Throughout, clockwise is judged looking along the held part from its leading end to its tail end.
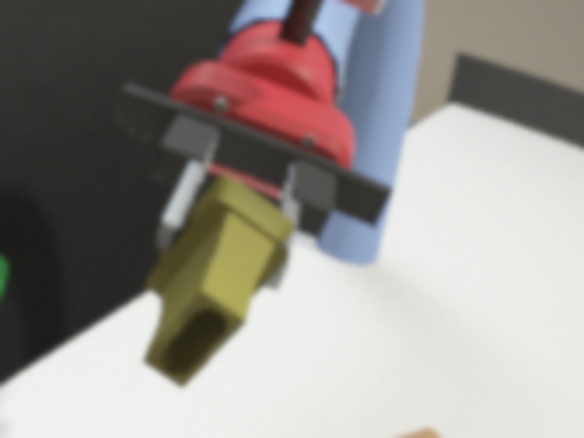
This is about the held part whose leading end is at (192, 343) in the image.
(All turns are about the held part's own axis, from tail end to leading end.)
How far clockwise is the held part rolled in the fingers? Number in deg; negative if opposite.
15.8
